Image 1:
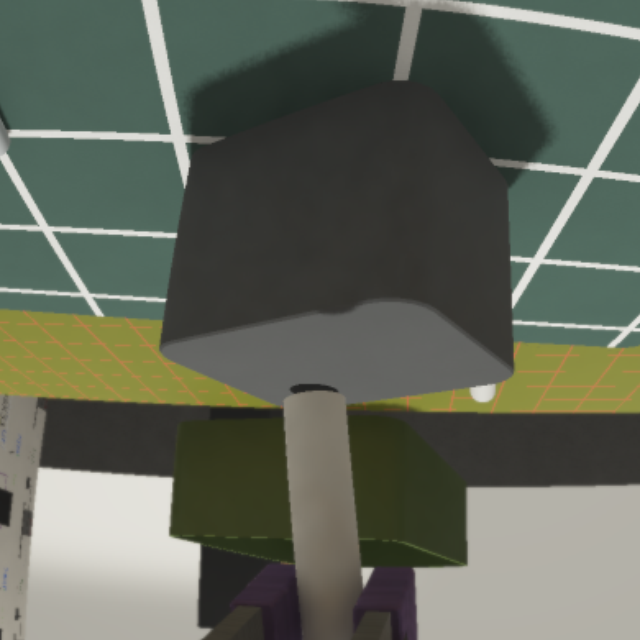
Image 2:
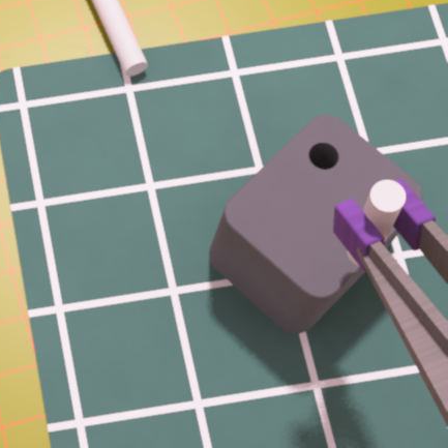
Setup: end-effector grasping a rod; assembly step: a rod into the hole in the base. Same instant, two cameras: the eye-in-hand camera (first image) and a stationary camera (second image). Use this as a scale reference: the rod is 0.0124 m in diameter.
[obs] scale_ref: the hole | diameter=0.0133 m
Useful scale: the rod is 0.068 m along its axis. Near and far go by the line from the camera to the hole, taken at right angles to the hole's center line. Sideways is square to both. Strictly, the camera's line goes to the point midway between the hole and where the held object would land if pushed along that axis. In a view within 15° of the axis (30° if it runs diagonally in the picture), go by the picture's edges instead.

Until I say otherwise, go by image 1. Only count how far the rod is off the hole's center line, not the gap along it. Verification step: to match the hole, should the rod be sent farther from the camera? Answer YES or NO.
YES

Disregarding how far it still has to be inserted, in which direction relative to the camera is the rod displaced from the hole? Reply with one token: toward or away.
toward

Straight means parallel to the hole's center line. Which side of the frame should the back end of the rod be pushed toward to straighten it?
Left

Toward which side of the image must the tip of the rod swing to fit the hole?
Right
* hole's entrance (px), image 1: (314, 390)
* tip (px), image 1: (314, 400)
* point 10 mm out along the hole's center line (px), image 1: (312, 426)
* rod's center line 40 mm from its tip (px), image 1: (332, 603)
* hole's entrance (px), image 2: (323, 155)
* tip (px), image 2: (362, 252)
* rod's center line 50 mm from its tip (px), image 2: (380, 212)
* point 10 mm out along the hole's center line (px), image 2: (328, 146)
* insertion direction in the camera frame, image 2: [0.03, 0.39, 0.92]
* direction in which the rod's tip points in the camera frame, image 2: [0.14, 0.34, 0.93]
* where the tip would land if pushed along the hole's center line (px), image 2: (352, 266)
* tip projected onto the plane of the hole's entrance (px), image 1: (319, 318)

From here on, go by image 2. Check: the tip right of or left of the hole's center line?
right

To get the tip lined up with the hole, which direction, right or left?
left
